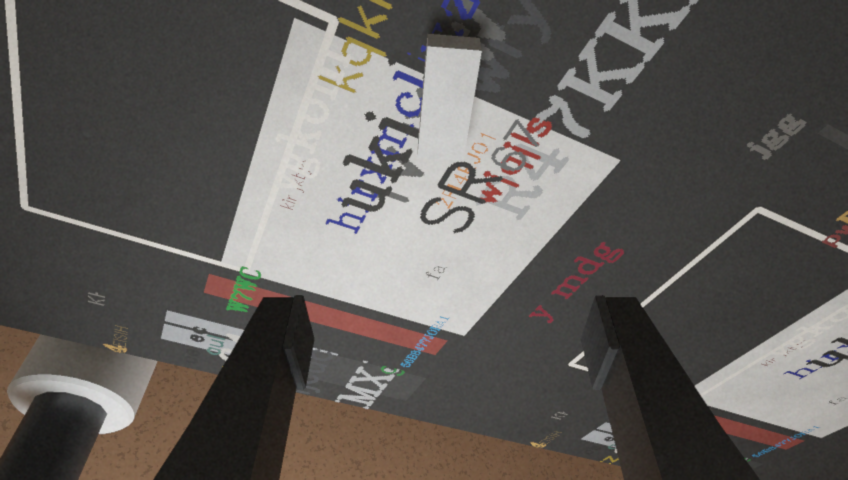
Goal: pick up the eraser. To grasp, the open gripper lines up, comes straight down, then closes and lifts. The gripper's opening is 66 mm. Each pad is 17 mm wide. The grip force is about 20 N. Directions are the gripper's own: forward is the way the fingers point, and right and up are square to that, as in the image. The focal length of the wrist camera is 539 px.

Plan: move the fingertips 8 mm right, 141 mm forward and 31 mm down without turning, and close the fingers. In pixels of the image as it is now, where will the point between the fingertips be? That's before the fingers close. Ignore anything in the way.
[455, 113]

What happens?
It's held firmly, and lifts cleanly.
